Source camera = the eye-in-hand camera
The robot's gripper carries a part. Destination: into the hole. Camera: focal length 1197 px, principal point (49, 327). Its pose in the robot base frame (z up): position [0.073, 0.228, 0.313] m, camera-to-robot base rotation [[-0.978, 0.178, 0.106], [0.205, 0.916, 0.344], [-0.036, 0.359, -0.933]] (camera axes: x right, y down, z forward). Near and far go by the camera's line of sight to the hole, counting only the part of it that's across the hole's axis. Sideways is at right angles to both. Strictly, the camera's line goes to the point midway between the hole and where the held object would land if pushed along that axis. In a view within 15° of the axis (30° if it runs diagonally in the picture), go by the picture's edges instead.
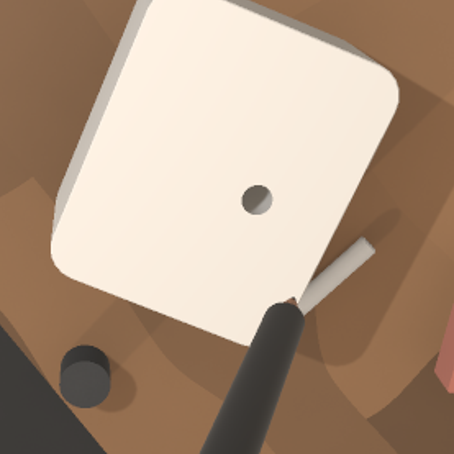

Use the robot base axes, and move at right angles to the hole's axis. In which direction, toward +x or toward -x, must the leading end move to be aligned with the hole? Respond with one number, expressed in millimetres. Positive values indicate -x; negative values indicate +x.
3.1

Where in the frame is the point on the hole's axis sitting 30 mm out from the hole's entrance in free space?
(273, 234)

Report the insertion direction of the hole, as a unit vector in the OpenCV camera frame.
[0.04, -0.36, 0.93]

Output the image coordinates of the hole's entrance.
(257, 200)

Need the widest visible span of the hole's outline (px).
31

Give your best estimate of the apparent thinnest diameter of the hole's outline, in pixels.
29

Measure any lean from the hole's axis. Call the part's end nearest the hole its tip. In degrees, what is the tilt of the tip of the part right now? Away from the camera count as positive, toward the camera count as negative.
+10°

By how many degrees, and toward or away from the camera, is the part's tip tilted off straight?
10 degrees, away from the camera.

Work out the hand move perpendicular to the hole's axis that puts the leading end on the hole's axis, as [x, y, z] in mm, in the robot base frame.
[-3.1, 3.6, 0.0]

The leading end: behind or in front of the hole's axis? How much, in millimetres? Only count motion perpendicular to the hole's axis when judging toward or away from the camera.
4.3 mm in front

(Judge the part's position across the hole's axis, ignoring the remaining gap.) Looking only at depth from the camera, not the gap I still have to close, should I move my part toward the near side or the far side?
Toward the far side.

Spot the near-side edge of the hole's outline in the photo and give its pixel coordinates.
(250, 186)

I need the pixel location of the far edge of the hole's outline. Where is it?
(263, 213)

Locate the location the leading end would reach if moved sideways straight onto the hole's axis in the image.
(312, 314)

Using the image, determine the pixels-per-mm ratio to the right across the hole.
4.1

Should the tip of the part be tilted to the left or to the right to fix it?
The tip should be tilted to the left.

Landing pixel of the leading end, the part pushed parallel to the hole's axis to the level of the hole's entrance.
(242, 188)

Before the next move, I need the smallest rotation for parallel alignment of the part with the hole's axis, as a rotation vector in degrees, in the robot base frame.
[-6, -14, 0]

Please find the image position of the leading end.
(293, 298)

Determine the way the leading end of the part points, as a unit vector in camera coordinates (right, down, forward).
[0.30, -0.30, 0.91]
